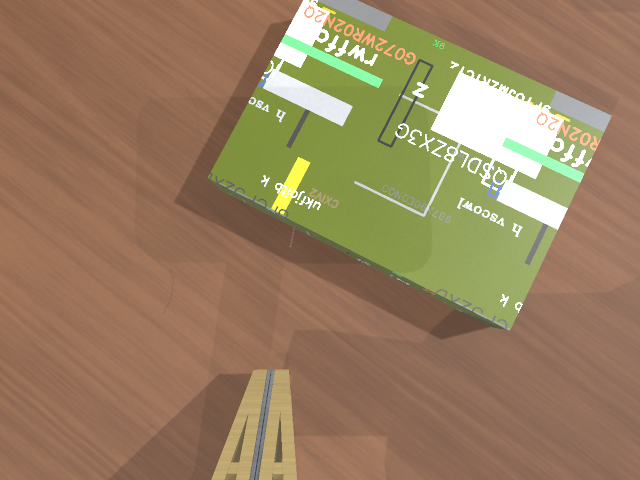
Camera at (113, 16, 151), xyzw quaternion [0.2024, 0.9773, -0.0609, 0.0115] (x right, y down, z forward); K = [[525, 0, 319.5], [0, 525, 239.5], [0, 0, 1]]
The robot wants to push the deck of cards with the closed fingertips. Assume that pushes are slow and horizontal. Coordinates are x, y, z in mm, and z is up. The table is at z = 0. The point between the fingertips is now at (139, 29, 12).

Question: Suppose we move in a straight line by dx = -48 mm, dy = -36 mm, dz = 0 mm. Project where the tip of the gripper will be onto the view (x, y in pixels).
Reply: (385, 187)

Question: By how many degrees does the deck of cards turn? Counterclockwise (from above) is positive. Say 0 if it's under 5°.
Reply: 0

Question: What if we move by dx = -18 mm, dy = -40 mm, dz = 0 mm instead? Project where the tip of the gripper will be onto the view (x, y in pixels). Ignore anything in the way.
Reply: (276, 218)

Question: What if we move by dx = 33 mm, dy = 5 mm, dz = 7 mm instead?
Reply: (155, 462)

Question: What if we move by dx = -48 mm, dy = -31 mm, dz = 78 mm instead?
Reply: (450, 81)

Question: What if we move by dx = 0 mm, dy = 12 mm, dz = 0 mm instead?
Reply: (290, 427)
